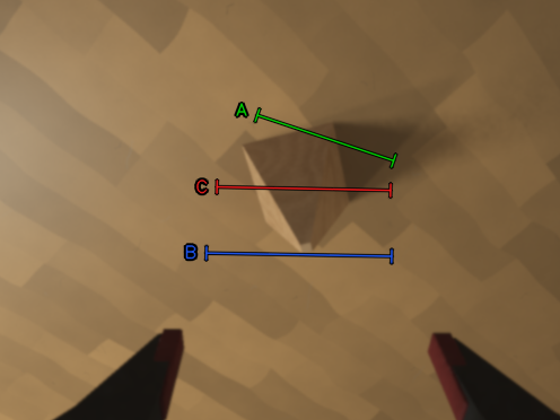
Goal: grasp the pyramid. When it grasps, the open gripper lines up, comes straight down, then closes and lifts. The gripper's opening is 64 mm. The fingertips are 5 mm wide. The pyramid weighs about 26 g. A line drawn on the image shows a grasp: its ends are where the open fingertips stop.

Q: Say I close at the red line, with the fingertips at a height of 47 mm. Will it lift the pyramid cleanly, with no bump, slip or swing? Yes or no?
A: No
